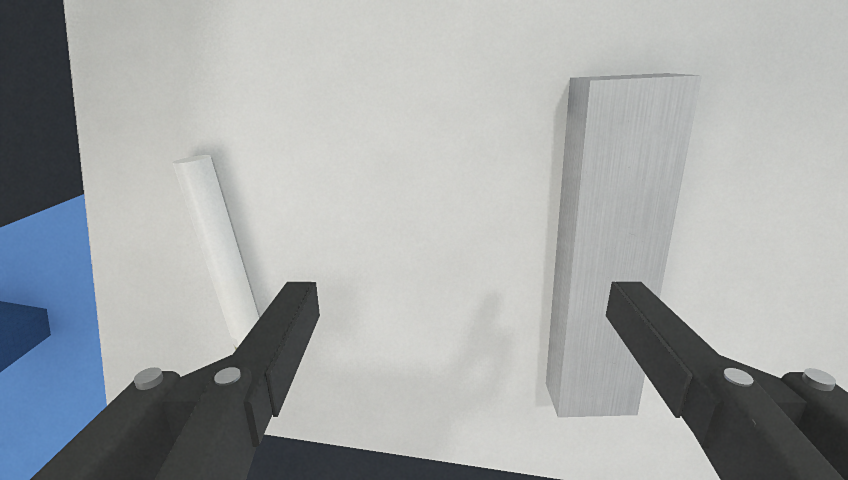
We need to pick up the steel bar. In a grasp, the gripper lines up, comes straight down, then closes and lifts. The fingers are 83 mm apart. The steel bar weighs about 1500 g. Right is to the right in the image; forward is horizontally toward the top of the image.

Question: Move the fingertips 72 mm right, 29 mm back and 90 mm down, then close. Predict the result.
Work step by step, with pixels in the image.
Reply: Open fingertips: [508, 258] and [675, 257]
Their height above the table: 8 mm
Way in: clear.
The fingers overlap it by 18 mm from their tips.
Width at the pads: 42 mm
Once gripped, the pads press on it head-on.
Weight: about 1500 g
Center of mass: [607, 262], 1 mm horizontally from the middle of where it's gripped
The pads can hold that.
Answer: It's held firmly, and lifts cleanly.
